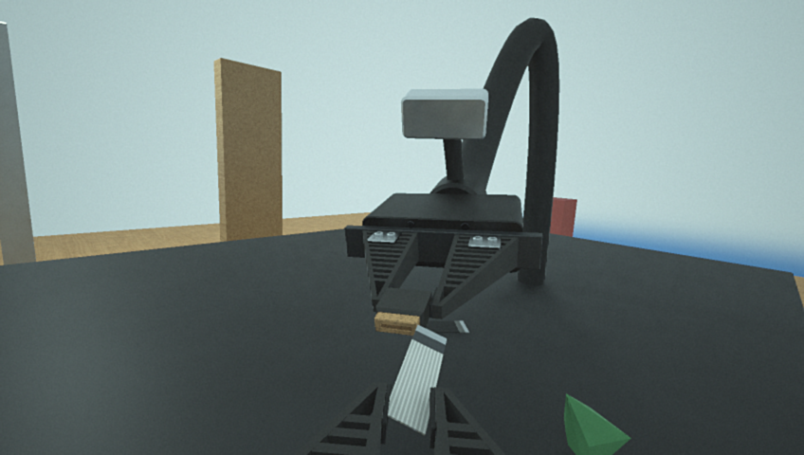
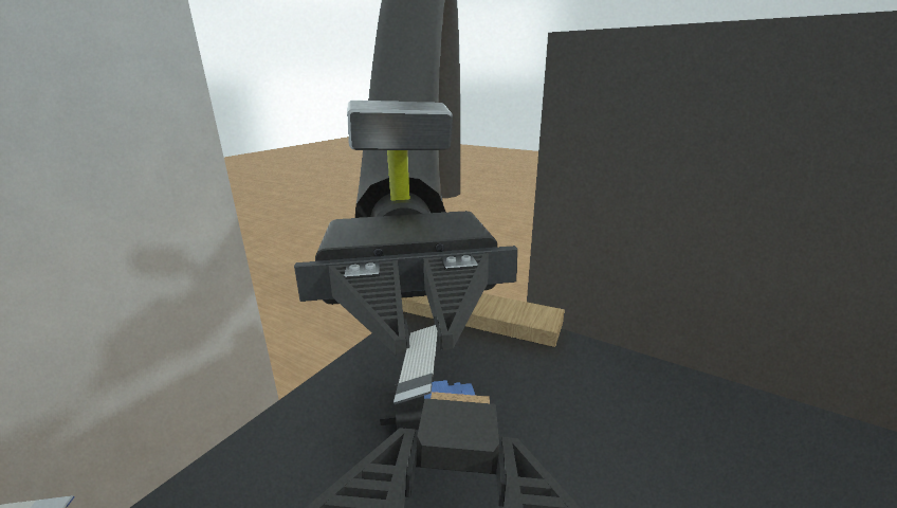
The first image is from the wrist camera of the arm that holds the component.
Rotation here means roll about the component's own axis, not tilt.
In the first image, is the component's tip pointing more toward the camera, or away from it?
Away

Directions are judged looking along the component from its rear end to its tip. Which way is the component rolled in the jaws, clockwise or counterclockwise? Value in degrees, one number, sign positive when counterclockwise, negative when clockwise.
-19
